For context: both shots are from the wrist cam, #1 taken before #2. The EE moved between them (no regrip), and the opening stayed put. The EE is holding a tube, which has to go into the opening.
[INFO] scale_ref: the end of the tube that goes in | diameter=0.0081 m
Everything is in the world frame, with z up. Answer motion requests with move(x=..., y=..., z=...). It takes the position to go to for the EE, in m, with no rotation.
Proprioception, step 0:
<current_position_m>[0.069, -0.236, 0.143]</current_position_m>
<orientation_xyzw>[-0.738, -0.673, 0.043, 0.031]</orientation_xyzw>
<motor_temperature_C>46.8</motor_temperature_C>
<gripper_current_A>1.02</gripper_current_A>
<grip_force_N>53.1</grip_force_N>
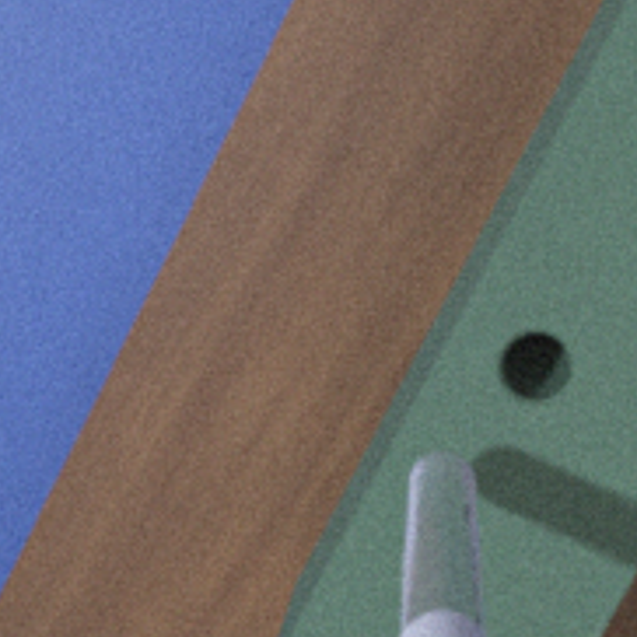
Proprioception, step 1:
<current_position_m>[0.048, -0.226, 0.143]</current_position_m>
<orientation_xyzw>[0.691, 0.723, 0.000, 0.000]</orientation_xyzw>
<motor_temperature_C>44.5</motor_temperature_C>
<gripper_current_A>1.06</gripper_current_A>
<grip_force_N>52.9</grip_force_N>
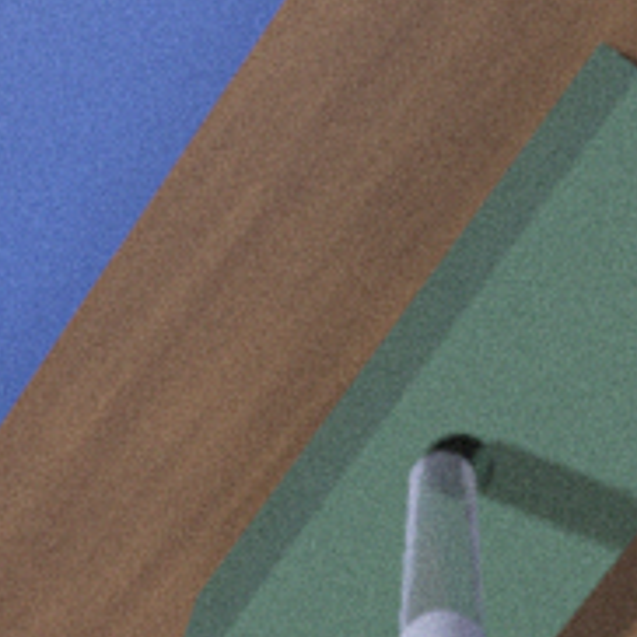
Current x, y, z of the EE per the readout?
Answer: [0.048, -0.226, 0.143]
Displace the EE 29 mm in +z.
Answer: move(x=0.048, y=-0.226, z=0.172)
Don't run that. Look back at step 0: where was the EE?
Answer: [0.069, -0.236, 0.143]
